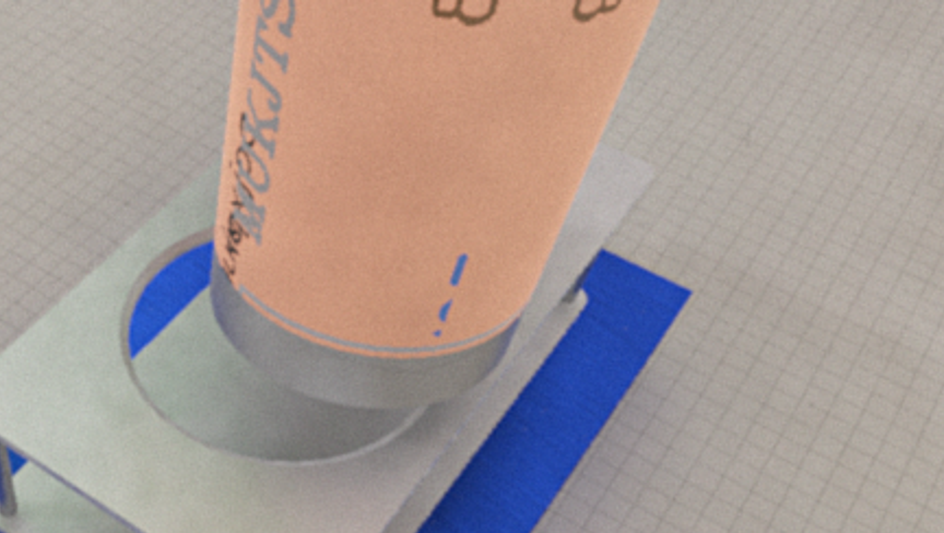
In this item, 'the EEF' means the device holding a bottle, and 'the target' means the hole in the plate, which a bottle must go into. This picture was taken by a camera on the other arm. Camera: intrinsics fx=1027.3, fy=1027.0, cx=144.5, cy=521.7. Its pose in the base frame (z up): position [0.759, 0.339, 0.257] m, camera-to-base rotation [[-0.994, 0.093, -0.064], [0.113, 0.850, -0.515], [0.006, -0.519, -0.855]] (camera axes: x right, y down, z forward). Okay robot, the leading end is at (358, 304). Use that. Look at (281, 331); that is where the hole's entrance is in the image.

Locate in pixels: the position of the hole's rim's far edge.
(307, 227)
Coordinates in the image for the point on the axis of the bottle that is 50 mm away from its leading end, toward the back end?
(415, 87)
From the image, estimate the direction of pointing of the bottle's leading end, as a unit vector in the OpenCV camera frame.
[-0.03, 0.59, 0.80]
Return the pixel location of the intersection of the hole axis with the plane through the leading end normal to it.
(288, 295)
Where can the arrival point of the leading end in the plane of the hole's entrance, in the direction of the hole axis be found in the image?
(349, 340)
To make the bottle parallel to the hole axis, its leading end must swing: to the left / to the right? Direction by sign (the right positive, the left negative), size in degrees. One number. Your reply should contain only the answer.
0
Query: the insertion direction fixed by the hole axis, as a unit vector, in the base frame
[0.00, 0.00, -1.00]
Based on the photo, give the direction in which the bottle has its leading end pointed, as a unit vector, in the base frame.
[0.04, 0.09, -1.00]
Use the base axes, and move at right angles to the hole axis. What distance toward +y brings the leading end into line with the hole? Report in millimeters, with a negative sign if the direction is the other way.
-4
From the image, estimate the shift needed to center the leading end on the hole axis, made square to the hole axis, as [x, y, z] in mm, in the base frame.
[14.6, -4.1, 0.0]
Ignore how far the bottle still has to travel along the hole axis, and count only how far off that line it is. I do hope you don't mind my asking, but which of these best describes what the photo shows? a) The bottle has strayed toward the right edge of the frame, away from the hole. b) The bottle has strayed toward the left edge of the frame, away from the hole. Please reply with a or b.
a
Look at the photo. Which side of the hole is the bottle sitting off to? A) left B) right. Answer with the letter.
B
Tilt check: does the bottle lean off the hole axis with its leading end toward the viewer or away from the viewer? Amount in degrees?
Toward, 5°
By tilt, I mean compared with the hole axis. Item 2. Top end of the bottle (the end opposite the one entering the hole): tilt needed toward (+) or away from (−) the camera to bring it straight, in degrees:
5°
